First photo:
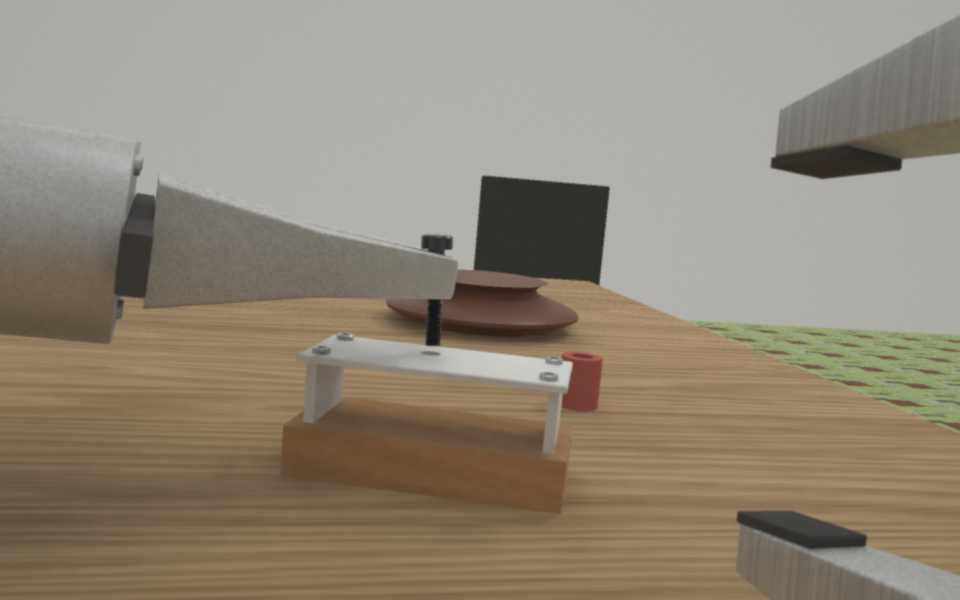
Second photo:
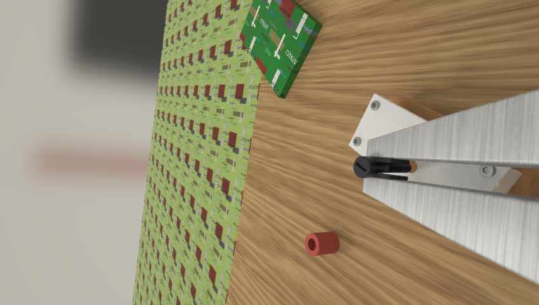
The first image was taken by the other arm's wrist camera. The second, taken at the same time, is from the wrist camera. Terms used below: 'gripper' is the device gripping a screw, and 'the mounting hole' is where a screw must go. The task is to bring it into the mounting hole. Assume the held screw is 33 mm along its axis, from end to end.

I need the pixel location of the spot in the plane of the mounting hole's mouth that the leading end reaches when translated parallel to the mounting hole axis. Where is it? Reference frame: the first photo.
x=432, y=352

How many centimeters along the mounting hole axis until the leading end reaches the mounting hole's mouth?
0.23 cm

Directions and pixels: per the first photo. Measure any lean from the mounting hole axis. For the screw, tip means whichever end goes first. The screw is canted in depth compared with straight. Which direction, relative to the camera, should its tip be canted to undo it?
Away from the camera

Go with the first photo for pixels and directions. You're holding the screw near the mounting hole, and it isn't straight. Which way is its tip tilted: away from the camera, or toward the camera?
toward

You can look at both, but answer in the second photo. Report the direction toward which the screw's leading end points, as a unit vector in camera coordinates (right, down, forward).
[0.84, 0.04, 0.54]

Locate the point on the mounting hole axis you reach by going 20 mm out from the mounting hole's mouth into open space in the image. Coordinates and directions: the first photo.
x=435, y=287

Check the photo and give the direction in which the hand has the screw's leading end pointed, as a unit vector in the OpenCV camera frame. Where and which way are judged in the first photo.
[-0.05, 0.99, 0.11]

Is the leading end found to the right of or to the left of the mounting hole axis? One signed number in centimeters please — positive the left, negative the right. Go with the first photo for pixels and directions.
-0.04

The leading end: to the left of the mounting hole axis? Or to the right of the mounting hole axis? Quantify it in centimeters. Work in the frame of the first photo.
right, 0.04 cm

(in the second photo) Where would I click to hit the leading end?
x=407, y=167

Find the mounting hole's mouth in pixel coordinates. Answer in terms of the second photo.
x=411, y=166

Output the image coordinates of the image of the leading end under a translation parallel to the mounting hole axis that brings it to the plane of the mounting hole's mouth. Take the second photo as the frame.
x=409, y=167

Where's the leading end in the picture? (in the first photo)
x=432, y=345

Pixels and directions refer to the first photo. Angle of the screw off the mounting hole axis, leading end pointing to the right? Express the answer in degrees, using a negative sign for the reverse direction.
2

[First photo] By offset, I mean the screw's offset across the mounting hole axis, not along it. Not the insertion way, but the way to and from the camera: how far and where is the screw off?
0.9 mm too far from the camera

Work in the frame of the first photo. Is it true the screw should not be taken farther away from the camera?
Yes

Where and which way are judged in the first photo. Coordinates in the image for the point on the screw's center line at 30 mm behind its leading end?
x=436, y=246

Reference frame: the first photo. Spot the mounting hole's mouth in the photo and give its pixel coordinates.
x=430, y=353
